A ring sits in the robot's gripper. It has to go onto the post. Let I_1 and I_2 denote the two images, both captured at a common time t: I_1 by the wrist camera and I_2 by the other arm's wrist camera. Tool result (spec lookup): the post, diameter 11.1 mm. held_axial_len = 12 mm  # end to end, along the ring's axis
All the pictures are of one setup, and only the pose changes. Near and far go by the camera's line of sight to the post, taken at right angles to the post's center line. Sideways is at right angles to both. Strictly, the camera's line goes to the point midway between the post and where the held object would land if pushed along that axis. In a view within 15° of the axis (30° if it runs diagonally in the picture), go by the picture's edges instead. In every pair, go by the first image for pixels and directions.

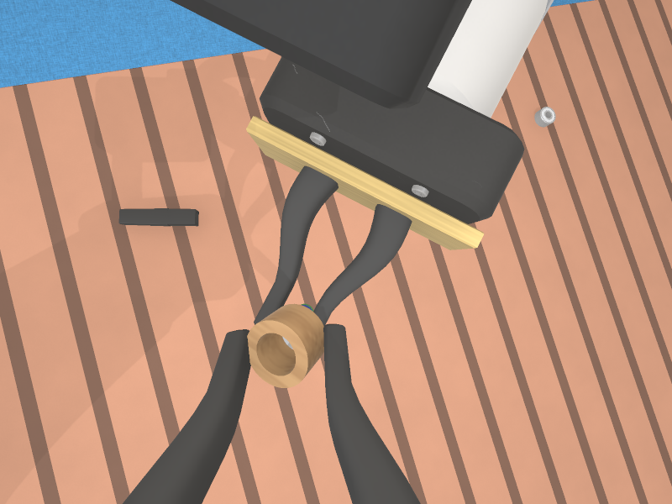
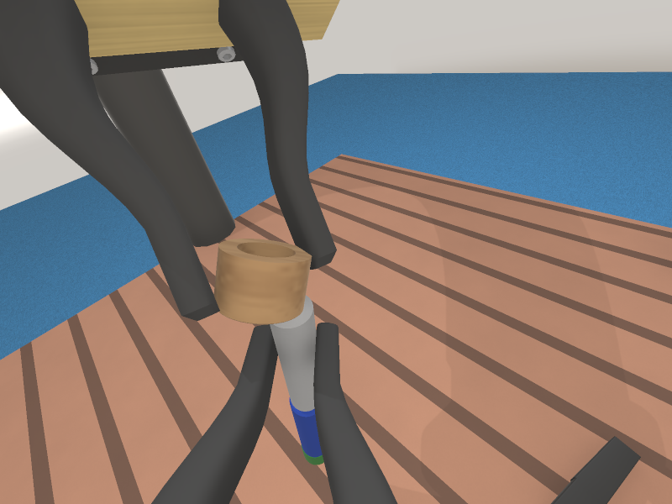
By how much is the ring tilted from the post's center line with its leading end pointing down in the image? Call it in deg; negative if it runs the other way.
-18
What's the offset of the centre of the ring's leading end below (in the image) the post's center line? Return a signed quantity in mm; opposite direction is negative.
-2.1

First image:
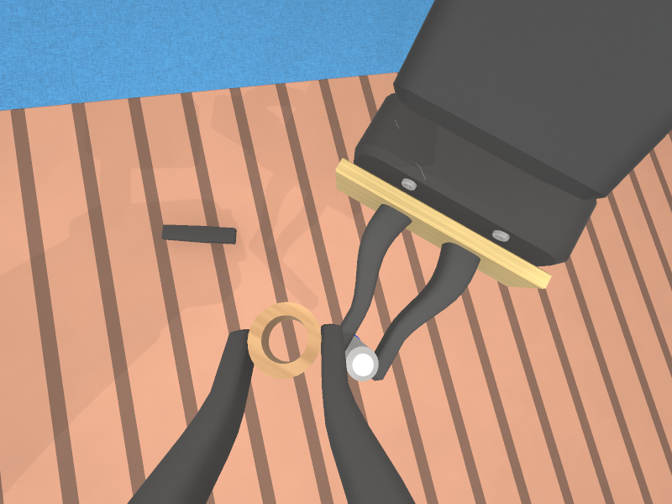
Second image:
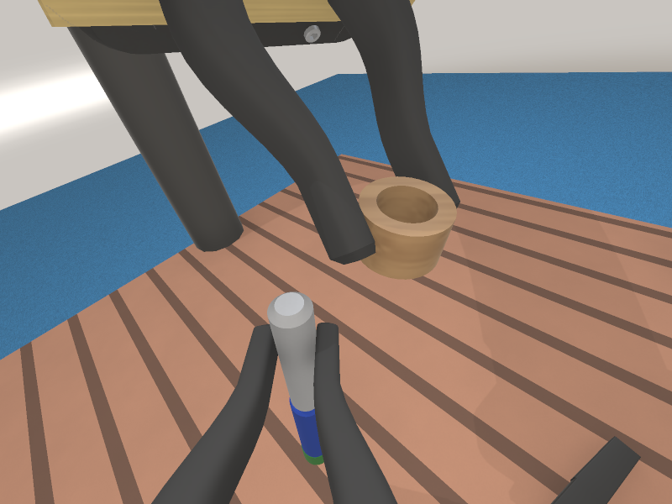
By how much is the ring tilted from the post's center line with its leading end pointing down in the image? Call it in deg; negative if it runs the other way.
7
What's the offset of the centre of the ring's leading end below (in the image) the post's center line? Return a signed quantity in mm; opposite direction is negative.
-9.2

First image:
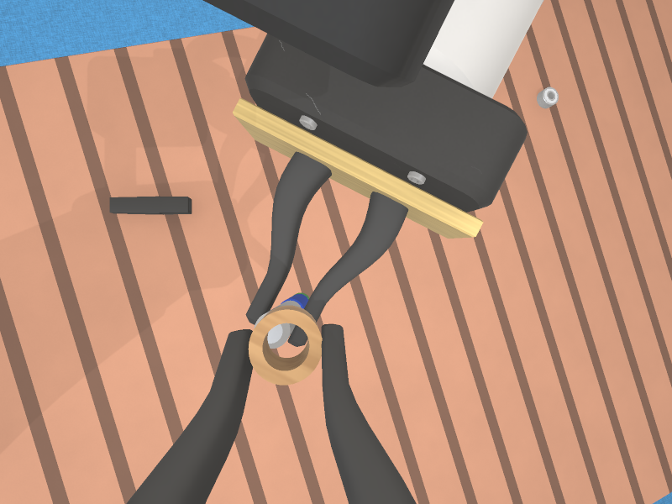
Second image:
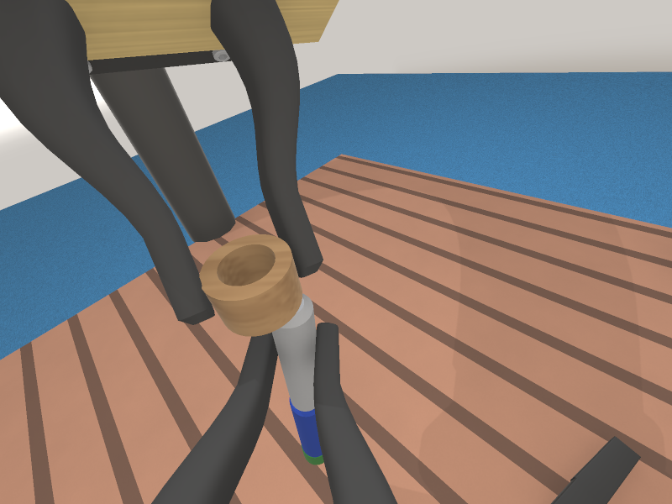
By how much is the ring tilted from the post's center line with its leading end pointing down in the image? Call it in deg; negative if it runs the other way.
0
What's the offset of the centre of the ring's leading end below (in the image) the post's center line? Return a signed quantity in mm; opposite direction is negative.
1.1

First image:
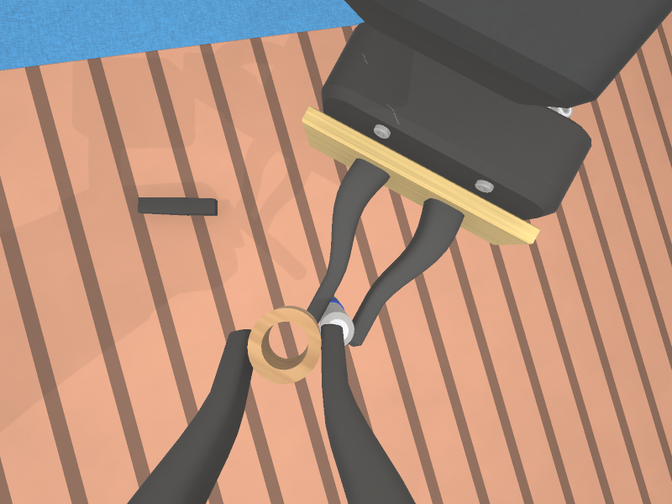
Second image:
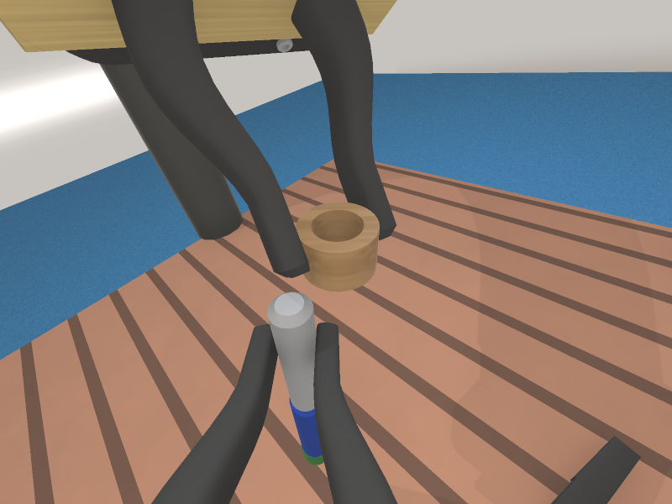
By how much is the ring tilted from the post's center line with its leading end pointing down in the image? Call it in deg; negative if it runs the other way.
2
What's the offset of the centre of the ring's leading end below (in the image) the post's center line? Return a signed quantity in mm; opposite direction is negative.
1.0

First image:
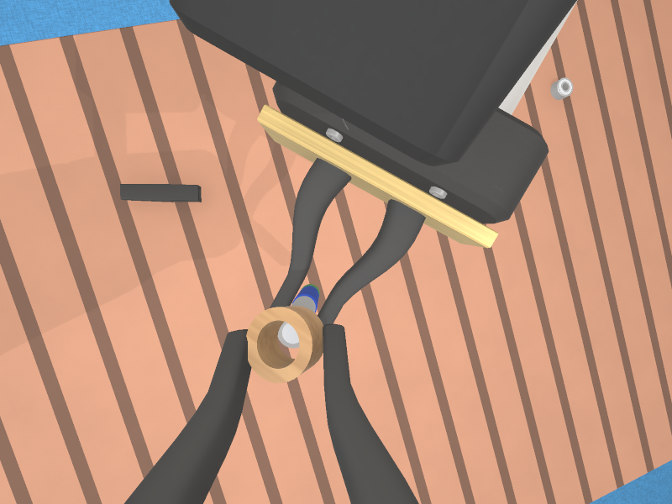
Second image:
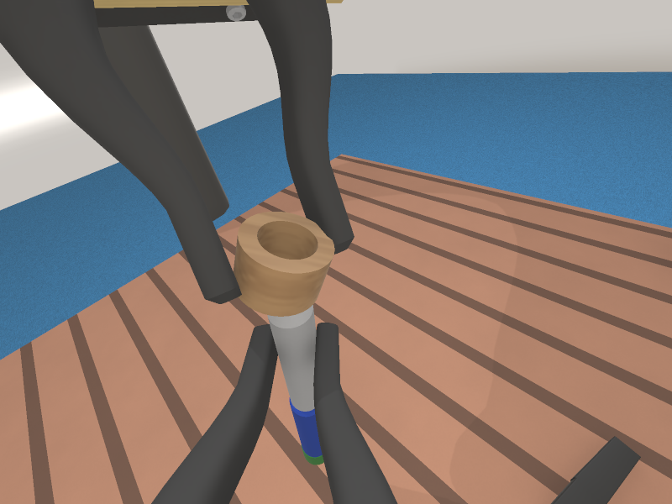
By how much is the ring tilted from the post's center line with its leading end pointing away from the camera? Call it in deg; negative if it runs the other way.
1
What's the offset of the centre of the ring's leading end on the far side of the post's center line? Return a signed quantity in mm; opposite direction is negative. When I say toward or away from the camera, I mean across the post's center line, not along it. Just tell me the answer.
-1.3
